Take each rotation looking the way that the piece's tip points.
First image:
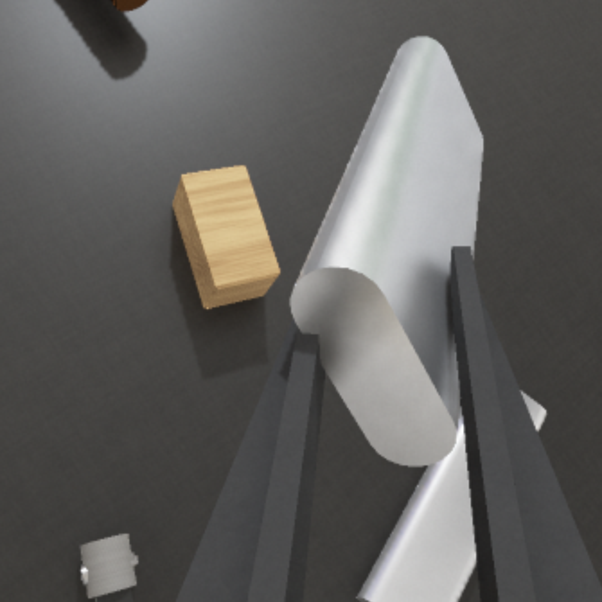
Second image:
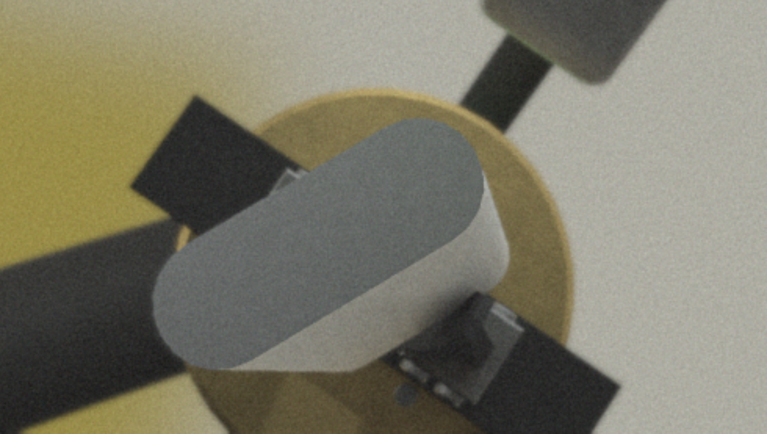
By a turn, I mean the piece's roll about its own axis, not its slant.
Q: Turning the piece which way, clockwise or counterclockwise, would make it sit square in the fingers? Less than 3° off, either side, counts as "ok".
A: clockwise
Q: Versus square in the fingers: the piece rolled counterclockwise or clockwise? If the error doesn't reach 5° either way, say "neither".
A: counterclockwise
